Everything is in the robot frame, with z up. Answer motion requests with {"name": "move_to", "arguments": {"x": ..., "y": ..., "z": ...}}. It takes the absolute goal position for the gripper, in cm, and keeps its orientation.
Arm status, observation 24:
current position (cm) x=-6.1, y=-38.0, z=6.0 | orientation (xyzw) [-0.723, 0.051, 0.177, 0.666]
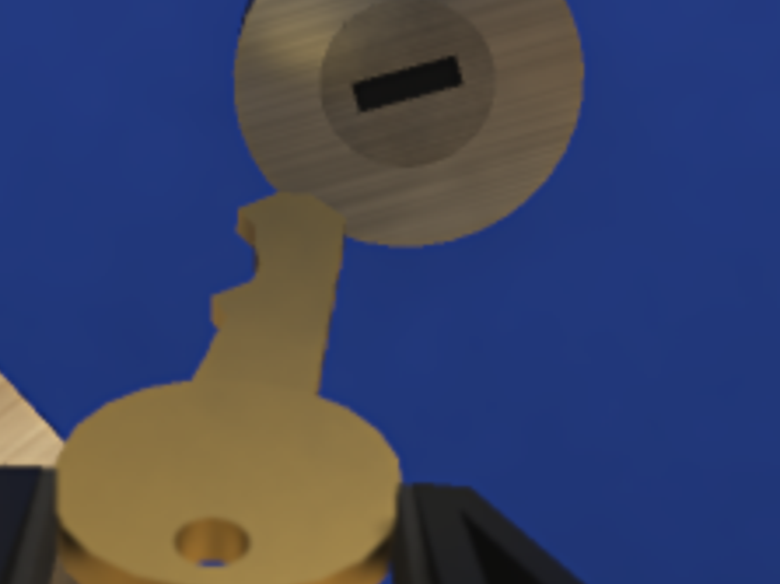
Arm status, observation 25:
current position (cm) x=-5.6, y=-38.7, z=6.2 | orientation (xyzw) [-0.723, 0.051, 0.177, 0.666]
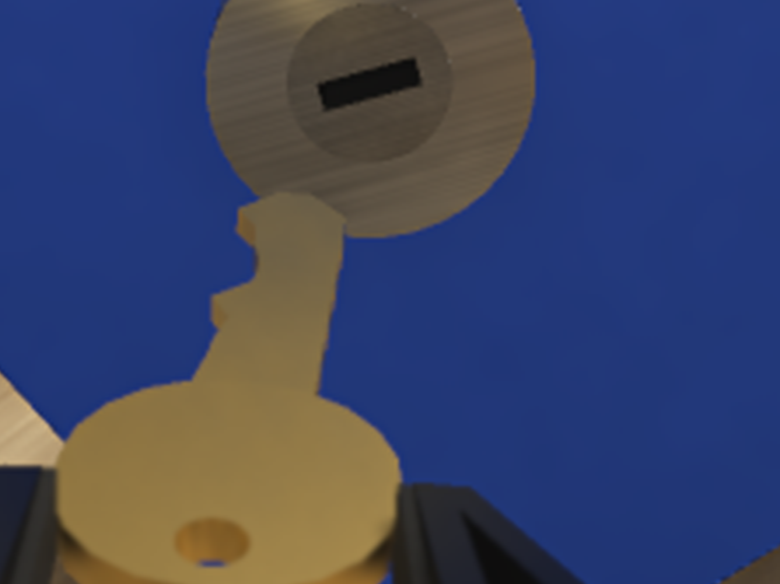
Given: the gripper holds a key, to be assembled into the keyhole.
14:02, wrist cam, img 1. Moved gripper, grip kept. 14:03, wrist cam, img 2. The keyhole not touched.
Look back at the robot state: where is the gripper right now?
x=-5.6, y=-38.7, z=6.2
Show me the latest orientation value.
[-0.723, 0.051, 0.177, 0.666]
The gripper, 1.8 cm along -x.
{"name": "move_to", "arguments": {"x": -7.4, "y": -38.7, "z": 6.2}}
